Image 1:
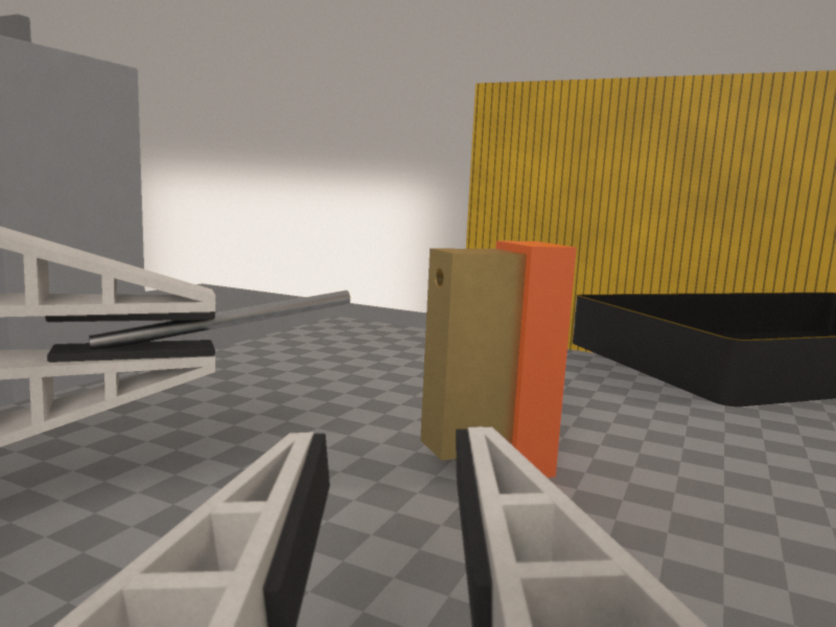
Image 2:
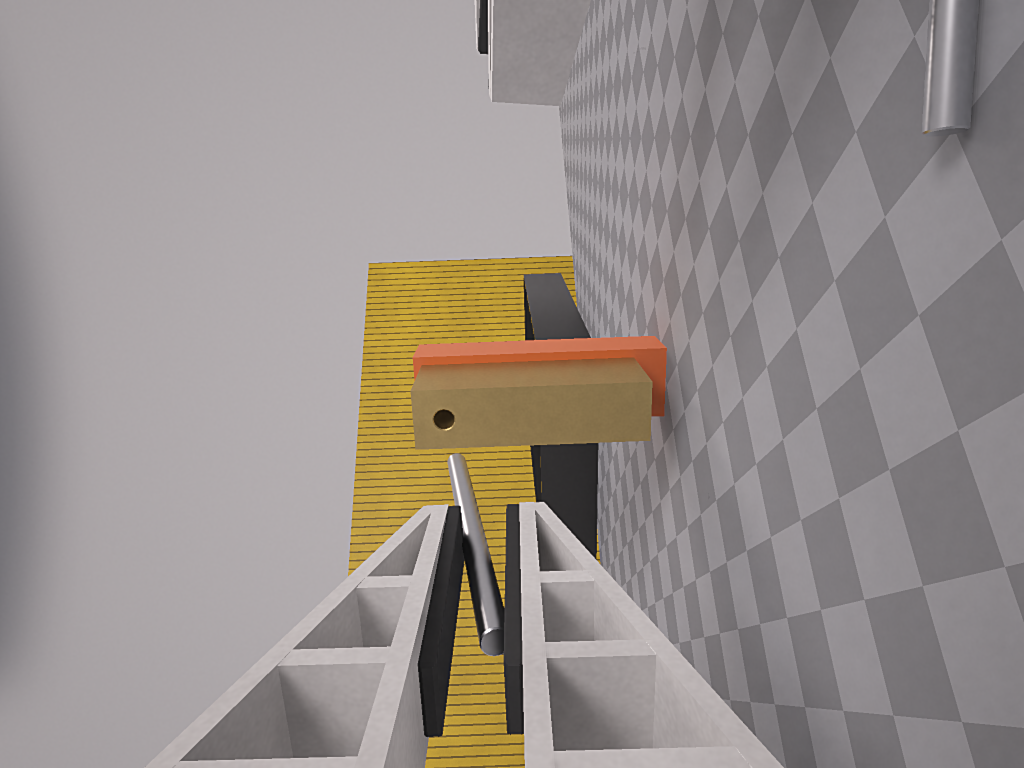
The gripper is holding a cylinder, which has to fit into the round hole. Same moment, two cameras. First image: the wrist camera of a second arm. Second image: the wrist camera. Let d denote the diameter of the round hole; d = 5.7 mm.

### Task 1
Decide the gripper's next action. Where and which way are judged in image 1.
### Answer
Swing the cylinder's tail end 8.7° toward the top of the picture and 2.8° to the far side, pivoting on its leading end. Move the cylinder 5.4 mm toward the top of the picture. Then slide it straight in.
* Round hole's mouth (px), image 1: [439, 277]
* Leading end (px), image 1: [348, 296]
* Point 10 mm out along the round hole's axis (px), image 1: [409, 278]
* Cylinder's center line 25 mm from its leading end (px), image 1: [264, 312]
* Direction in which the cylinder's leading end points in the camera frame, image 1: [0.89, -0.18, 0.42]
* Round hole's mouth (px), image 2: [444, 419]
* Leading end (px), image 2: [456, 461]
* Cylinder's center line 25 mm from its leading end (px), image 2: [466, 505]
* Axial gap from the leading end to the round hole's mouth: 29.3 mm
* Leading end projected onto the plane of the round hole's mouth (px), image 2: [463, 417]
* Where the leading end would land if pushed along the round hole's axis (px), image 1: [438, 295]
